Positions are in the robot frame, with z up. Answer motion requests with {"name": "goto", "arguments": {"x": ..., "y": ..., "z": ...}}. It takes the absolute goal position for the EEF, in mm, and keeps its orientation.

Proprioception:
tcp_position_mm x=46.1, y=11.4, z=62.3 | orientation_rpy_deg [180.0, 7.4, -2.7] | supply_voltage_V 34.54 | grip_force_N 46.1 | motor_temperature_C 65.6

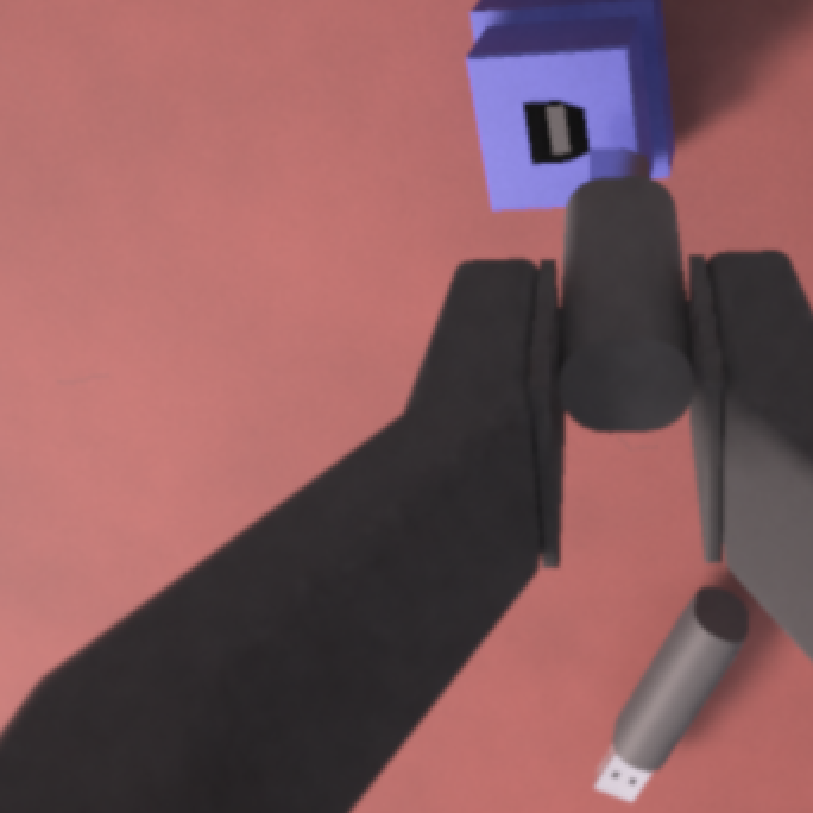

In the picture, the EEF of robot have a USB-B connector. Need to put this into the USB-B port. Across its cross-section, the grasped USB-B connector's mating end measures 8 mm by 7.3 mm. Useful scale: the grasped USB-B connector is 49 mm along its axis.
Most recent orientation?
[180.0, 7.4, -2.7]
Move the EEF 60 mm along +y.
{"name": "goto", "arguments": {"x": 46.1, "y": 71.4, "z": 62.3}}
